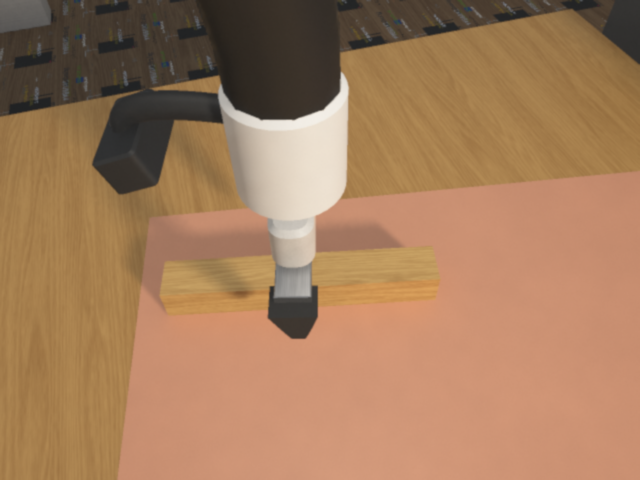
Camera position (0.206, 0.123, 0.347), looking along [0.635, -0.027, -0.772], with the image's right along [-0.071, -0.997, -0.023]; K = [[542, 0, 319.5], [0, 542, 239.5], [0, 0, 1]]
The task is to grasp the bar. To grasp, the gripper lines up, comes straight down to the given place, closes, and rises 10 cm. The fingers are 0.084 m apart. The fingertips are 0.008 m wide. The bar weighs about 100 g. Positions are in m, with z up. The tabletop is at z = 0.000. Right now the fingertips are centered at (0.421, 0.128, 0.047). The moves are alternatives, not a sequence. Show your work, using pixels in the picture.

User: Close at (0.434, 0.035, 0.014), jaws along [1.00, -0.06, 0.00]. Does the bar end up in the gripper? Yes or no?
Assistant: Open fingertips: (419, 237) and (434, 330)
Their height above the table: 0.014 m
Way in: clear.
The fingers overlap it by 0.013 m from their tips.
Width at the pads: 0.030 m
Once gripped, the pads press on it head-on.
Weight: about 100 g
Center of mass: (300, 280), 0.094 m horizontally from the middle of where it's gripped
The pads can hold that.
Answer: Yes

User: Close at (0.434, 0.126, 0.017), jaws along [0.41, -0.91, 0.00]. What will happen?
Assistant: Open fingertips: (251, 311) and (353, 265)
Their height above the table: 0.017 m
Way in: a finger hits the bar at (356, 260).
Answer: A finger hits the bar on the way in.

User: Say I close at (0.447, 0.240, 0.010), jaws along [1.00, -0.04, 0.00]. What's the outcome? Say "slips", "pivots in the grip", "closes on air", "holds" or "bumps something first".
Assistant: Open fingertips: (162, 245) and (143, 338)
Their height above the table: 0.010 m
Way in: clear.
Between the pads: nothing. They close 0.007 m to the side of it.
Answer: closes on air

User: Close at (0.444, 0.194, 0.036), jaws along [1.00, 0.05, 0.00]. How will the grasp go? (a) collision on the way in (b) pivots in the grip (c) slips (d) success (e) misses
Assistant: Open fingertips: (208, 223) and (207, 316)
Their height above the table: 0.036 m
Way in: clear.
Between the pads: nothing. They close 0.009 m short of it.
Answer: e
